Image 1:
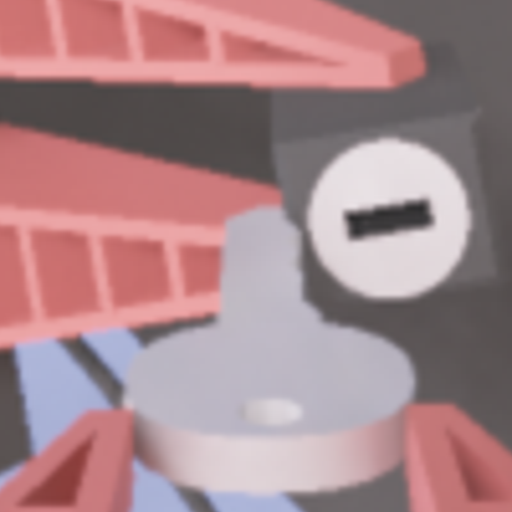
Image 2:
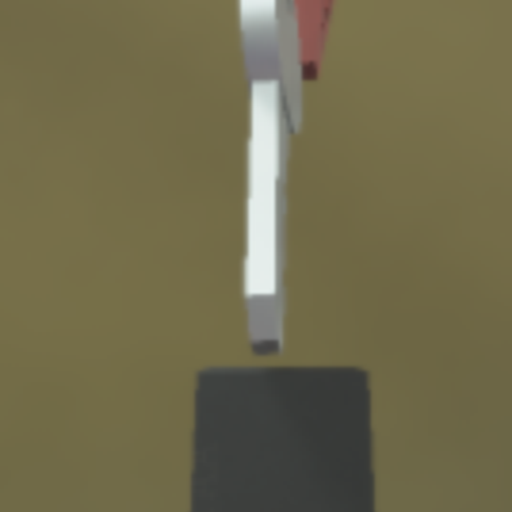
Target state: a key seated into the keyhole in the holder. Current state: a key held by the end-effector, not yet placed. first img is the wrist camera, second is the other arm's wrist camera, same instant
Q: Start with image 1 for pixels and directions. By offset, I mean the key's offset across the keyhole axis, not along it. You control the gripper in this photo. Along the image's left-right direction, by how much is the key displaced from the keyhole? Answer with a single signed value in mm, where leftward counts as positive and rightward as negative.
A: +10.0 mm
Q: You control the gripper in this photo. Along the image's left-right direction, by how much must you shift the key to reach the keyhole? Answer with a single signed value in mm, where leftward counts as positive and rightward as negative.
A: -10.0 mm
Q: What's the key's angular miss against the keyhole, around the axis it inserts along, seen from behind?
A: 8.5 degrees clockwise
